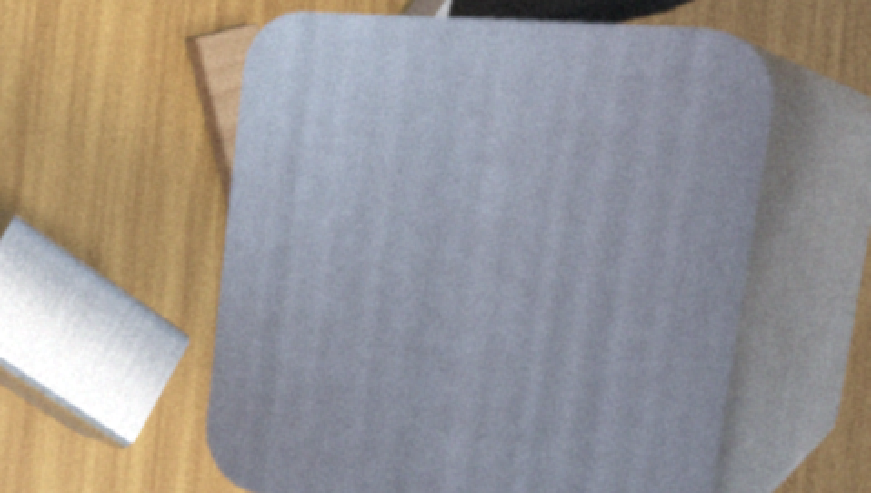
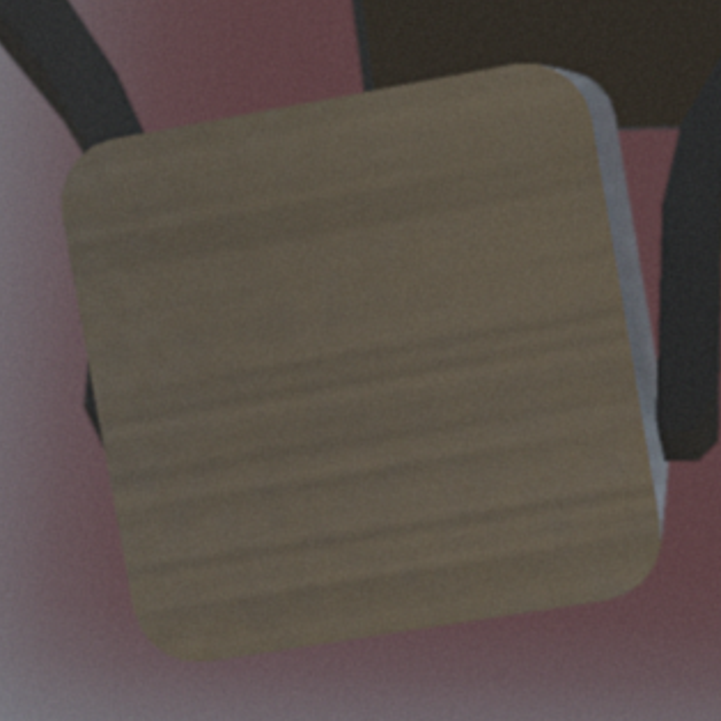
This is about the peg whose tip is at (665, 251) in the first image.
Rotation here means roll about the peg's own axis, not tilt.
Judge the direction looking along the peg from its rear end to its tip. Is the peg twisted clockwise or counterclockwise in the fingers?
clockwise
